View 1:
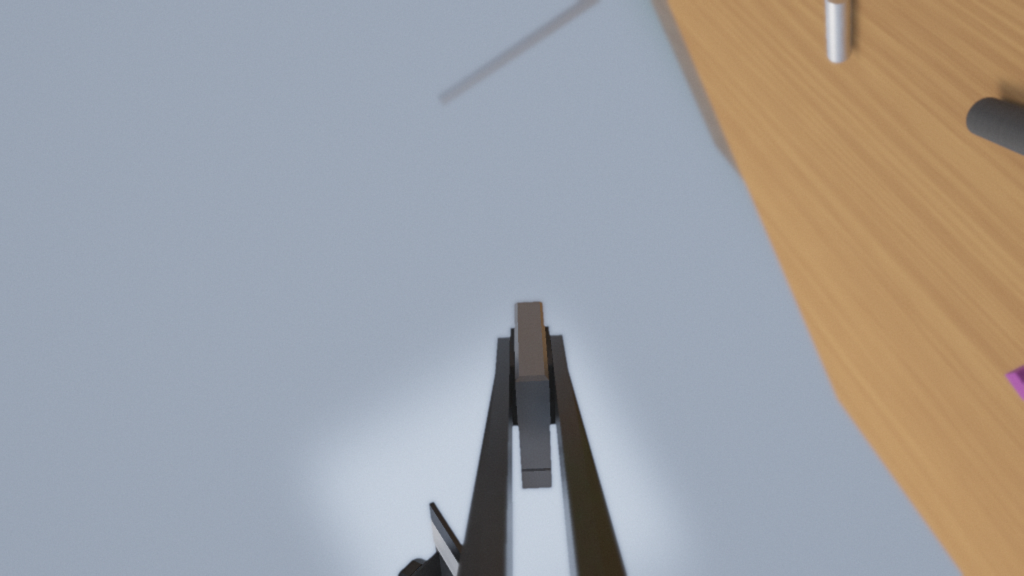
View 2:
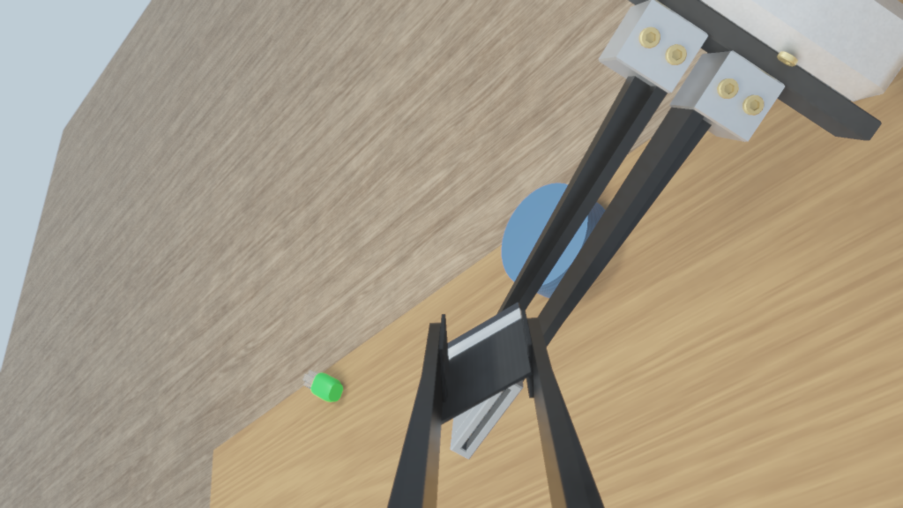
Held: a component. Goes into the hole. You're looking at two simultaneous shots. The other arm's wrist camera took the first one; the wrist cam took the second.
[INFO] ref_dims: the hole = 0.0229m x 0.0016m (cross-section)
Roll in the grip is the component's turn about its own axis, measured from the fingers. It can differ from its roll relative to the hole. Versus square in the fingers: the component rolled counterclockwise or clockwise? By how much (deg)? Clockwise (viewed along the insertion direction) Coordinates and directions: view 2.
29 deg counterclockwise
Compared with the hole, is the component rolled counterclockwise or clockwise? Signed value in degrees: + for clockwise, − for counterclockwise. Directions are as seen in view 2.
26
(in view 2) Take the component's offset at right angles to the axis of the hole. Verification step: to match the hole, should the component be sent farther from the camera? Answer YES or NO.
YES
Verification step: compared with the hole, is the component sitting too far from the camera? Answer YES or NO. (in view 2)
NO
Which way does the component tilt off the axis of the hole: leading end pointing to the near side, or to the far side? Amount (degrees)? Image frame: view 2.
4 deg to the far side
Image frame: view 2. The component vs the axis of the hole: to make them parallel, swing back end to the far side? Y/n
Yes
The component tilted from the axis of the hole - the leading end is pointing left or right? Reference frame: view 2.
Left
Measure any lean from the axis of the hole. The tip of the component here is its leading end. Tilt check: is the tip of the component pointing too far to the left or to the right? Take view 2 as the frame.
left
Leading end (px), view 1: (453, 536)
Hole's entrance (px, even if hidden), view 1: (535, 444)
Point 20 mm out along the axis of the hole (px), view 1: (538, 512)
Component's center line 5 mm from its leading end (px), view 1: (455, 556)
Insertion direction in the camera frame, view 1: [-0.05, -0.86, -0.50]
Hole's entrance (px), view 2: (485, 420)
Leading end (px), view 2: (480, 326)
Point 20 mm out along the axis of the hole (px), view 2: (484, 468)
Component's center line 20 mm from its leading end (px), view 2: (482, 361)
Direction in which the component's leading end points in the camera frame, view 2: [0.02, -0.31, 0.95]
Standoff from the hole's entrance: 1.0 mm
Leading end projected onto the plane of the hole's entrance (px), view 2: (481, 324)
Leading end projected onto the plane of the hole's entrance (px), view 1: (452, 532)
